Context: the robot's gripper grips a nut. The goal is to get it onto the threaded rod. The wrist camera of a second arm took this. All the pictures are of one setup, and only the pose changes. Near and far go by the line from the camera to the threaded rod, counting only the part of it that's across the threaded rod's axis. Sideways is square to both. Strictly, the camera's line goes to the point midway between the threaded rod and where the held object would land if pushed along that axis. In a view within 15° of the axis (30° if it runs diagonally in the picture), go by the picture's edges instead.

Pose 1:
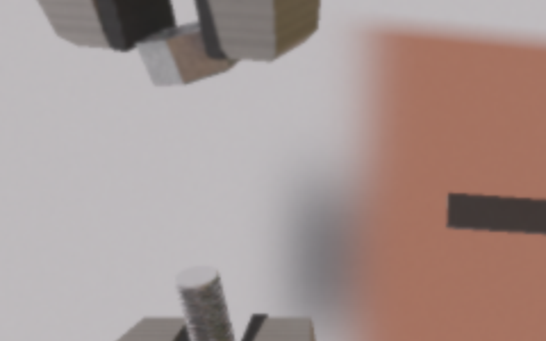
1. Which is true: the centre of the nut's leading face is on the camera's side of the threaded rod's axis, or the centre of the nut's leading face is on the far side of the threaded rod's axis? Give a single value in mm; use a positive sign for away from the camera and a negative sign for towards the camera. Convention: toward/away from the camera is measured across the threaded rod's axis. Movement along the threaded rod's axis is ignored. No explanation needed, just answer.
2

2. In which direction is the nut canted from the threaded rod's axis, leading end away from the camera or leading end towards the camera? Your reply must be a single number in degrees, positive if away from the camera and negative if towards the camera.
-7

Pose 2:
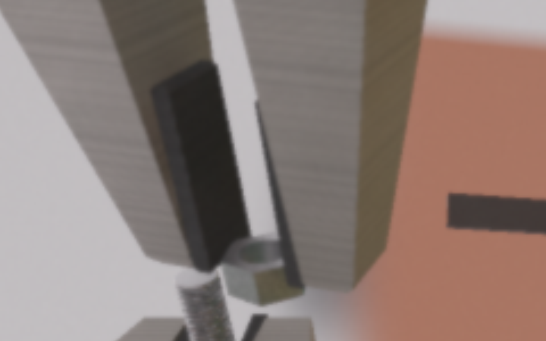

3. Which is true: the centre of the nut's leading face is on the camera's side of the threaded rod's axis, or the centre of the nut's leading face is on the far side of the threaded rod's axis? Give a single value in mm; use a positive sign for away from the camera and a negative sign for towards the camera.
-7

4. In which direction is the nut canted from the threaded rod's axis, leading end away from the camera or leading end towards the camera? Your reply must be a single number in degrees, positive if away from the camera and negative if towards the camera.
0

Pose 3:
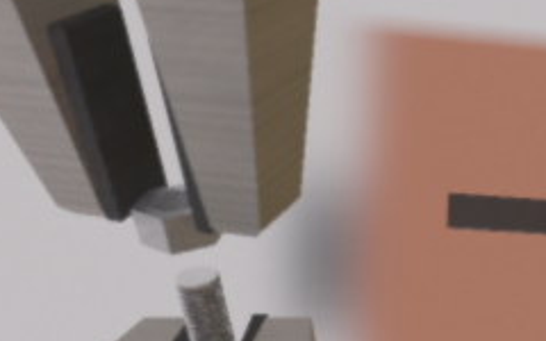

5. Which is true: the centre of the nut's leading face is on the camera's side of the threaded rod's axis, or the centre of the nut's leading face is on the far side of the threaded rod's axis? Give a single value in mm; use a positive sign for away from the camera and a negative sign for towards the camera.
0

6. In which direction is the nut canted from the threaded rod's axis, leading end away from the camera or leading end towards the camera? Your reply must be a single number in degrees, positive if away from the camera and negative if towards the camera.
0

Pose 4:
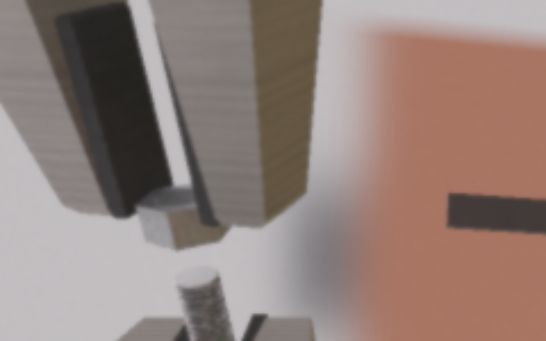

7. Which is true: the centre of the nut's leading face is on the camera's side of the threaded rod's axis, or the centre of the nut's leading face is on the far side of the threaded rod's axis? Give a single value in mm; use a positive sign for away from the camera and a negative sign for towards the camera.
-1

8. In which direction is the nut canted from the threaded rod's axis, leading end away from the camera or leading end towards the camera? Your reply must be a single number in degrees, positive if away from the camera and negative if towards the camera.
-5

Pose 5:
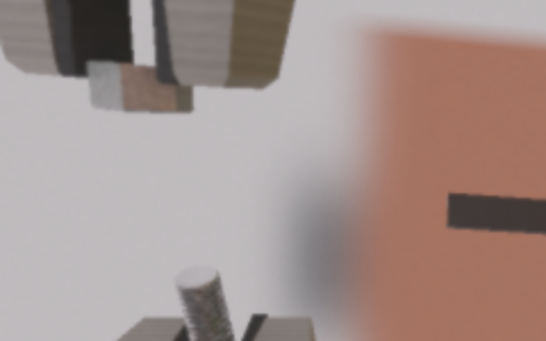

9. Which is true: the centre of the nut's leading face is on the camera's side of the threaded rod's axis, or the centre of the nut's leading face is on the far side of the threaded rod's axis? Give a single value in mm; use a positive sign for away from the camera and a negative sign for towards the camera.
-1

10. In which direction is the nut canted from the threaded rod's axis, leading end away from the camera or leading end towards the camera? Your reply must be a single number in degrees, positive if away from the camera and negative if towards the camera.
-15

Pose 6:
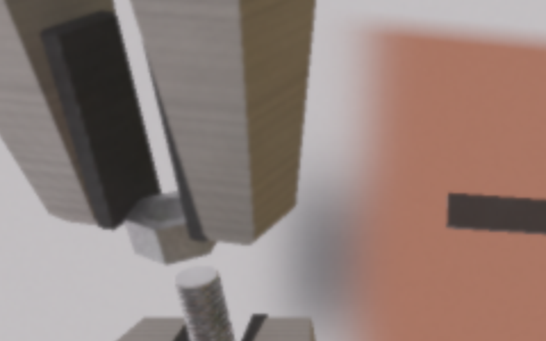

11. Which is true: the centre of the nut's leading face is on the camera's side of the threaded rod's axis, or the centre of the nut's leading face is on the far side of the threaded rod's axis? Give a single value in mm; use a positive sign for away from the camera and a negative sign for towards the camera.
-1

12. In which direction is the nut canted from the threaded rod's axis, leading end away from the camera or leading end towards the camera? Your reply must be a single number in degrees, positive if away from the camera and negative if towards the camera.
2

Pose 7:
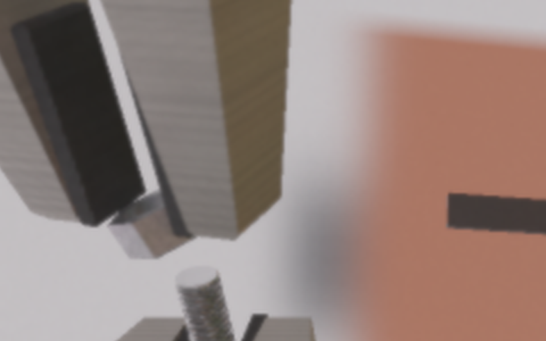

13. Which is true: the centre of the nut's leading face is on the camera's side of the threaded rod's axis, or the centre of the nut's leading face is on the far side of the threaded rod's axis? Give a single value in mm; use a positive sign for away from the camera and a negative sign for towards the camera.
-2

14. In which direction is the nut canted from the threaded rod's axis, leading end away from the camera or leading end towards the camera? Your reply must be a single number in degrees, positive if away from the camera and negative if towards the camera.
-9
